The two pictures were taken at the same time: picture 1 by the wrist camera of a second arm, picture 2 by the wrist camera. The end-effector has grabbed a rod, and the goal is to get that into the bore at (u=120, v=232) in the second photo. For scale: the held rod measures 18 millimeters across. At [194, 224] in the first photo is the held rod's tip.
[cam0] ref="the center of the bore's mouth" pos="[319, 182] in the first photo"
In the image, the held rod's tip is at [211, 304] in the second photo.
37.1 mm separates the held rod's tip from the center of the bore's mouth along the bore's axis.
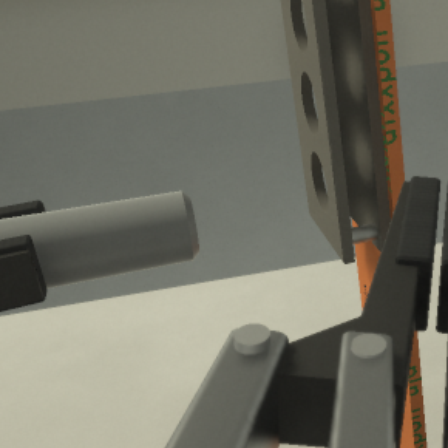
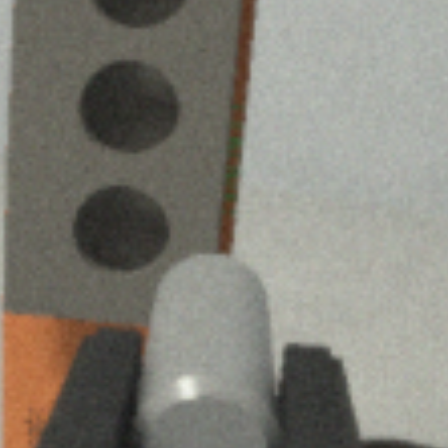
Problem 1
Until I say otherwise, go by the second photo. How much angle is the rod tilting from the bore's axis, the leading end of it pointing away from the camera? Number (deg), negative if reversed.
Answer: 2.3
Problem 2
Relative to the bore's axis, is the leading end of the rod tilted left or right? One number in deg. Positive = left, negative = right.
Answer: 0.5
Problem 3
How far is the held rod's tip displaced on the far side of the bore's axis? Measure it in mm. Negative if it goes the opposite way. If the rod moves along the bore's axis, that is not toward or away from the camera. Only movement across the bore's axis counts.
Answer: -4.2
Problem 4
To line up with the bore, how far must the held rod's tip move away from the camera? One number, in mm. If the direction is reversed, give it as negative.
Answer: 4.2
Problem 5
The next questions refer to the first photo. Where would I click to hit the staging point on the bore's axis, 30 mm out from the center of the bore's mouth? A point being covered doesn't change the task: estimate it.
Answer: [215, 202]
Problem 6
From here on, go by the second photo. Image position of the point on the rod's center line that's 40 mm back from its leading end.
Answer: [206, 412]
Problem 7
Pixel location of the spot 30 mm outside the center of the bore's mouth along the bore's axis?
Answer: [101, 289]
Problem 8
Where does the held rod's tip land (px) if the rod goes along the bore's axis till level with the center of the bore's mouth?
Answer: [217, 231]
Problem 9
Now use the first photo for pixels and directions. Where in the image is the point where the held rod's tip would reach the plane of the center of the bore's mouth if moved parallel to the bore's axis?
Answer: [335, 195]
